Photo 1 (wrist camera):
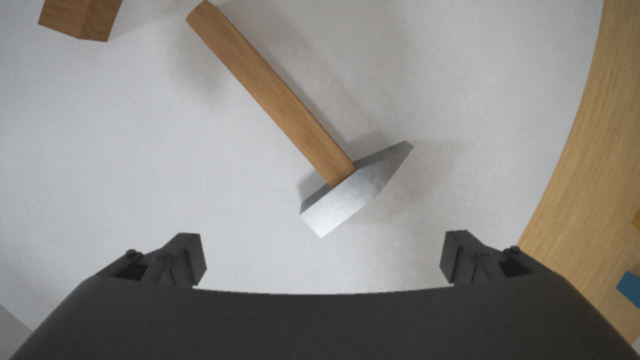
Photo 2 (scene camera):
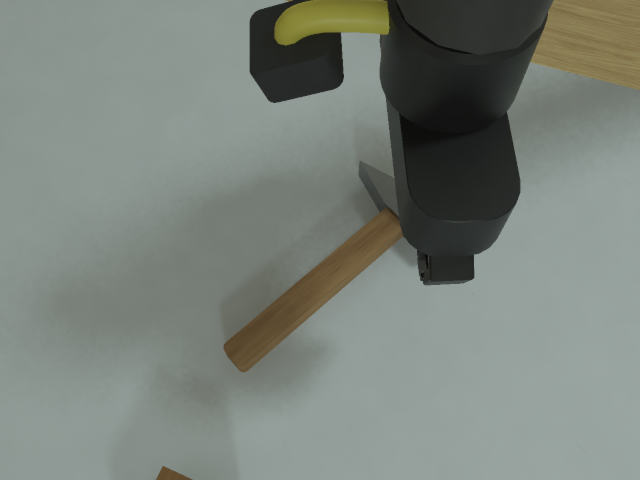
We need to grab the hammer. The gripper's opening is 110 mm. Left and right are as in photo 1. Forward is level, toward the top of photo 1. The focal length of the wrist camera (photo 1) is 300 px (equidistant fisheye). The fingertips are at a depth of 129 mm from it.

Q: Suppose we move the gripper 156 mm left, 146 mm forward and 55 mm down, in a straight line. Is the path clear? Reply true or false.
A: true

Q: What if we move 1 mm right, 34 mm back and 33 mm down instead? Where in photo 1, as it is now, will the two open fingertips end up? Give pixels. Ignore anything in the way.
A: (234, 272) and (415, 270)

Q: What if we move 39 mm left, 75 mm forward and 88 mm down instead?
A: (188, 87) and (346, 79)

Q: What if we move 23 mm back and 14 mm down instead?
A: (220, 274) and (425, 272)

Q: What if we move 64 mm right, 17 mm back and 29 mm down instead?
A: (339, 253) and (511, 241)
